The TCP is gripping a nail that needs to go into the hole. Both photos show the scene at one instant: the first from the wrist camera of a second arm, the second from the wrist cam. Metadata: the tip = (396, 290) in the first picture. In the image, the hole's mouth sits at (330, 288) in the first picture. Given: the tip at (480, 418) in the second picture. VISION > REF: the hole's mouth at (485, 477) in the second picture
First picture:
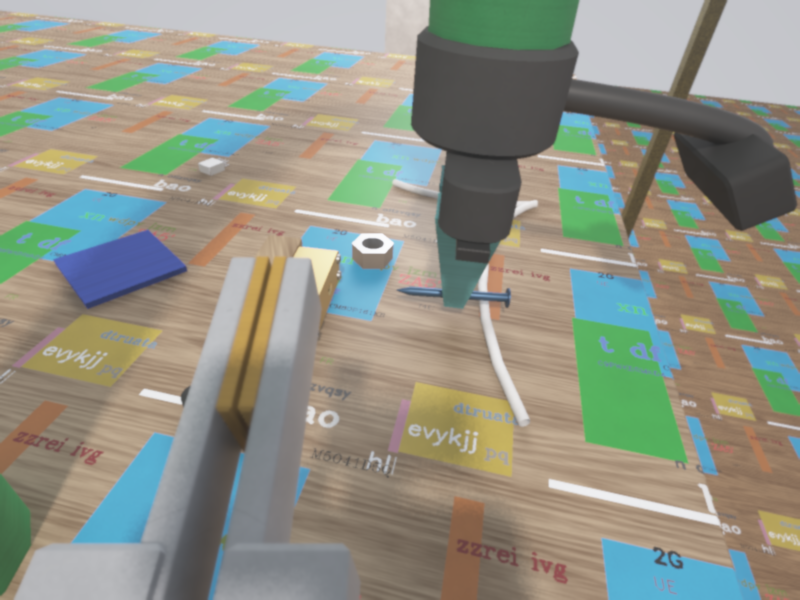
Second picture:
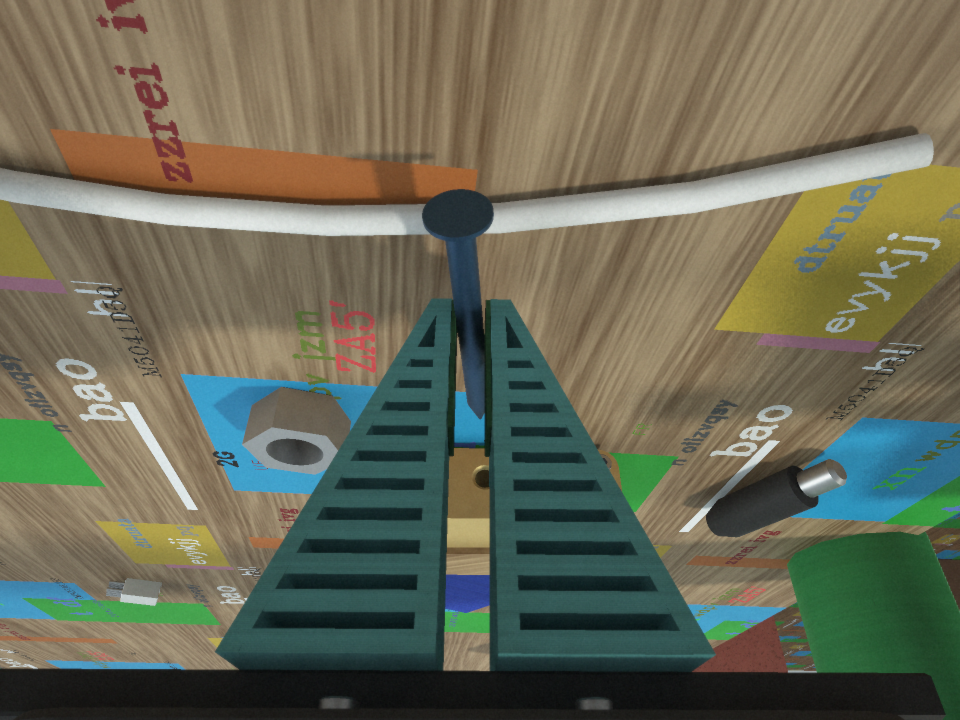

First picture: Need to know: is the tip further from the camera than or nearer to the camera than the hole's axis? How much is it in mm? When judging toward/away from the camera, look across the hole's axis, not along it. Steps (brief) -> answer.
The first picture: tip at (396, 290), hole at (330, 288)
The second picture: tip at (480, 418), hole at (485, 477)
Let g be the gap along the axis, d the offset away from the first picture's camera, and s the offset downward in the first picture
s ≈ -3.8 mm
In the first picture it looks 40.2 mm out along the axis: 0.98 g + 0.21 d = 40.2
In the second picture it looks -2.1 mm across the axis (right is positive): -0.83 d + 0.57 s = -2.1
Solving: g = 41.0 mm, d = -0.1 mm
Answer: nearer, 0.1 mm
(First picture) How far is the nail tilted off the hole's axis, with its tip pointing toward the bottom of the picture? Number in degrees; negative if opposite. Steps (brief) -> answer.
Tip at (396, 290)
50 mm back along its center line: (477, 295)
If it were straight, that would be at (477, 299)
The difference has a component of 3.9 px toward the top of the picture
At about 1.63 px/mm, that's 3.9 / 1.63 = 2.4 mm
Its tail end leans asin(2.4 / 50) = 3° that way, so its tip points toward the bottom of the picture
Answer: 3
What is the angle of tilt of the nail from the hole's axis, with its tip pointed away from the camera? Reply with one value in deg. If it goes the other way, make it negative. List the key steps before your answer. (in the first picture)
If it were straight, the nail would be seen about 86° from end-on
It's seen about 89° from end-on
Its tail end leans 89 - 86 = 3° further from the camera, so its tip points nearer to the camera
Answer: -3
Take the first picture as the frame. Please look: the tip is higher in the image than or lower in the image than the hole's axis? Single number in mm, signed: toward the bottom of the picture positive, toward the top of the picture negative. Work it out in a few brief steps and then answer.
Tip at (396, 290), hole at (330, 288)
Gap along the axis ≈ 41.1 mm
Pushed straight in, it lands at (330, 282)
Its miss has a component of 6.1 px toward the top of the picture
Scale that way ≈ 1.61 px/mm
Offset = 6.1 / 1.61 = 3.8 mm
Answer: -3.8
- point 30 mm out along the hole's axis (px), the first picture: (377, 294)
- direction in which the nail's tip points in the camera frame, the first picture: [-1.00, -0.07, 0.00]
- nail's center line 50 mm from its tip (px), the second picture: (466, 288)
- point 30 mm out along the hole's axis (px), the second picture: (487, 429)
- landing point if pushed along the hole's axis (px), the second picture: (477, 485)
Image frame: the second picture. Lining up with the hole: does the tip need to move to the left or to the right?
right
